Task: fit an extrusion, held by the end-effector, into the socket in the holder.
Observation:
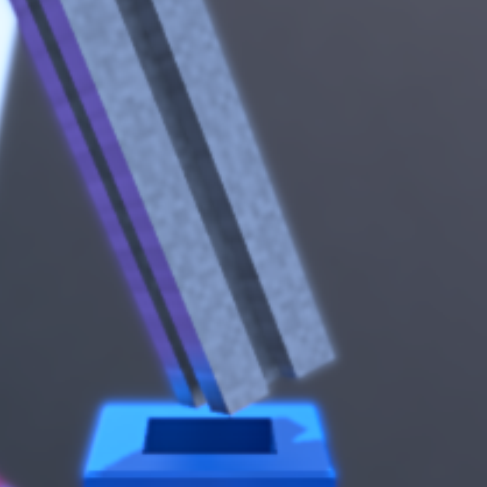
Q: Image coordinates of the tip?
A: [255, 382]
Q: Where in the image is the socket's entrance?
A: [209, 434]
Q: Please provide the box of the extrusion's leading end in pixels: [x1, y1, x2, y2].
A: [179, 353, 336, 415]
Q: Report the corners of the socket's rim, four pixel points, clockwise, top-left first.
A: [147, 416], [271, 416], [277, 454], [141, 454]
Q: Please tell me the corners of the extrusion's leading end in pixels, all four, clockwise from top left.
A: [179, 405], [277, 353], [336, 358], [230, 415]
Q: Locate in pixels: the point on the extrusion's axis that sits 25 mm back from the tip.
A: [132, 74]
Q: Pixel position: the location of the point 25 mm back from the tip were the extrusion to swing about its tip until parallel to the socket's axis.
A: [260, 47]
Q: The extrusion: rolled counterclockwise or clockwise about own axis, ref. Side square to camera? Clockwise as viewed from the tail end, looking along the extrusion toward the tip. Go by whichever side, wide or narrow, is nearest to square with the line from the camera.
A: counterclockwise
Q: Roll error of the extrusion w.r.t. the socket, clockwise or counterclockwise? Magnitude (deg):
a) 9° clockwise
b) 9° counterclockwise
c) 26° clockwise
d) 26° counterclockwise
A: d
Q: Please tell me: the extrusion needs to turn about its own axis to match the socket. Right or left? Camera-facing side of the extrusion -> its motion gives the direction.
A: left
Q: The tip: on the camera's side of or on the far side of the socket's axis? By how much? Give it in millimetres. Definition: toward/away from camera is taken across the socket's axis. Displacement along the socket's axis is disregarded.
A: far side, 1.0 mm
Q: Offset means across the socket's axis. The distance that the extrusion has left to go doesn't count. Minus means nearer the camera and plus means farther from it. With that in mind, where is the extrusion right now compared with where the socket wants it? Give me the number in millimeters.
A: +1.0 mm
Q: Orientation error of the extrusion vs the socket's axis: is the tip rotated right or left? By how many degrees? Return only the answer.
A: right, 22°
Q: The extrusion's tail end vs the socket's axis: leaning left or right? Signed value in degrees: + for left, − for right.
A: 22
